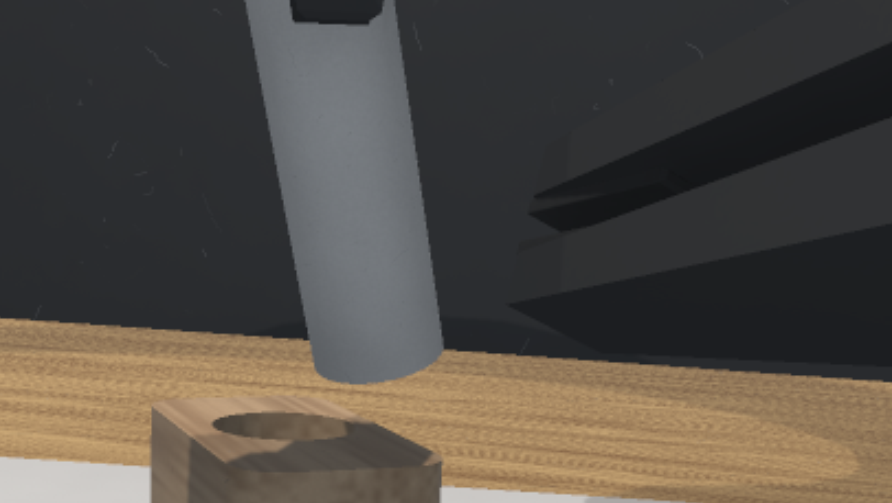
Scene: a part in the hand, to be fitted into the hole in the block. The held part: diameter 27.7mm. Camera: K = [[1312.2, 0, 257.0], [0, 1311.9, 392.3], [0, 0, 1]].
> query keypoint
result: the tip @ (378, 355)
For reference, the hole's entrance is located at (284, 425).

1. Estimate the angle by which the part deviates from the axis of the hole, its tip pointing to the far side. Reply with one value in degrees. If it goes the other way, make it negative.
+16

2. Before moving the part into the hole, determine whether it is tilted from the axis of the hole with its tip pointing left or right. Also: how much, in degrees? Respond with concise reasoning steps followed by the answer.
Tip at (378, 355)
50 mm back along its center line: (340, 125)
If it were straight, that would be at (388, 115)
The difference has a component of 48.8 px left
At about 4.97 px/mm, that's 48.8 / 4.97 = 9.8 mm
Its tail end leans asin(9.8 / 50) = 11° that way, so its tip points right
So: Right, 11 deg
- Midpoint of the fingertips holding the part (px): (315, 32)
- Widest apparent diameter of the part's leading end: 130 px
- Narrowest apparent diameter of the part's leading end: 52 px
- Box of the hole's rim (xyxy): [212, 412, 356, 440]
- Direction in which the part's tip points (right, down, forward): [0.19, 0.89, 0.41]
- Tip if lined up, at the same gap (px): (286, 352)
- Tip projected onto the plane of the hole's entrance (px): (375, 428)
